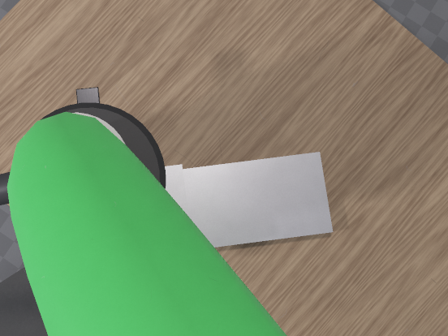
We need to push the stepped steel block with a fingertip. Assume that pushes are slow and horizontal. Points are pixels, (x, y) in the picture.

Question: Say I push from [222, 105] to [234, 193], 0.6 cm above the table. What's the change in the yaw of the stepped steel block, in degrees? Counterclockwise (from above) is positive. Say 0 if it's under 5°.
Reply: -27
